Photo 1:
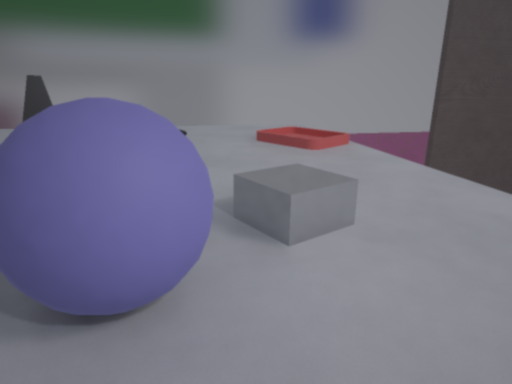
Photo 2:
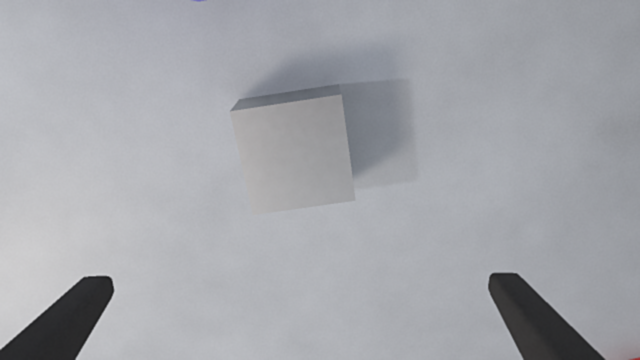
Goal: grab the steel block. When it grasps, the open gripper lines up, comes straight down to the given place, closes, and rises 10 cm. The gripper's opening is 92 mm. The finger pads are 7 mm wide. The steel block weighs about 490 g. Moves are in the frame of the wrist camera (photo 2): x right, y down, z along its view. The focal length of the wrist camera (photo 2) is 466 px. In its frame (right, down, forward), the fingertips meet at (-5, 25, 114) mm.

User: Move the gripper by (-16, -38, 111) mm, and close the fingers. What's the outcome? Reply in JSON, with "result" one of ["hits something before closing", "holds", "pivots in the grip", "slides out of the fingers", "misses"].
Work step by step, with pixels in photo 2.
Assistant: Open fingertips: (181, 155) and (371, 154)
Their height above the table: 8 mm
Way in: clear.
The fingers overlap it by 18 mm from their tips.
Width at the pads: 48 mm
Once gripped, the pads press on it about 5° from head-on.
Weight: about 490 g
Center of mass: (296, 148), 5 mm horizontally from the middle of where it's gripped
The pads can hold that.
Answer: {"result": "holds"}

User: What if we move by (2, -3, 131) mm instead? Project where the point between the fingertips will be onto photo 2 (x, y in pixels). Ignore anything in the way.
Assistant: (315, 222)

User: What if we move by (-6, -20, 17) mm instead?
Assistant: (282, 199)

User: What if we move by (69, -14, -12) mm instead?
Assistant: (612, 233)

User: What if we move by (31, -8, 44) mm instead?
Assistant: (396, 230)
